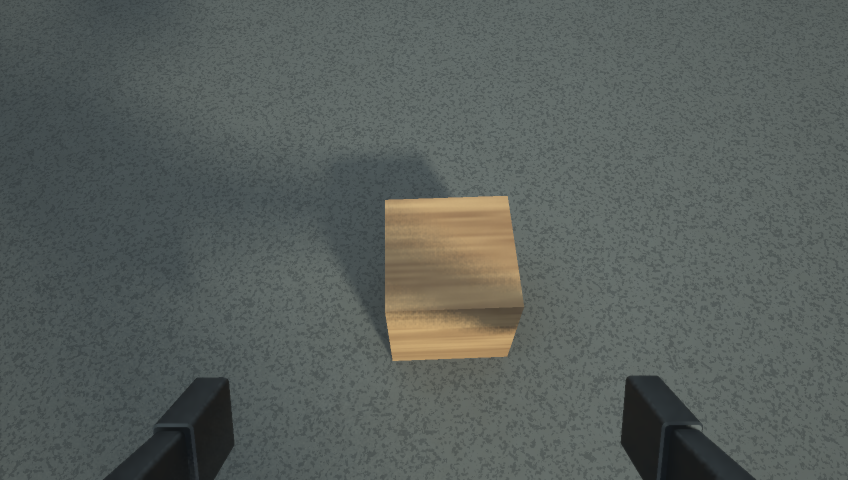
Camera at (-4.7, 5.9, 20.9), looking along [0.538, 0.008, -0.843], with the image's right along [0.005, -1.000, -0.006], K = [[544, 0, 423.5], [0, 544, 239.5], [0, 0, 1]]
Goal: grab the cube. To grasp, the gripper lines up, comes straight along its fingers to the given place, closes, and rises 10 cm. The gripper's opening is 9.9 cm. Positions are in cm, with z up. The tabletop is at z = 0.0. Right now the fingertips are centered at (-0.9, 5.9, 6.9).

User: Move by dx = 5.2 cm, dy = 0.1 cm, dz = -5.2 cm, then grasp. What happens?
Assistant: It's held firmly, and lifts cleanly.

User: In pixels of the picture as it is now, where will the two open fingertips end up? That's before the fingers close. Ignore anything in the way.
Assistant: (297, 312) and (554, 311)
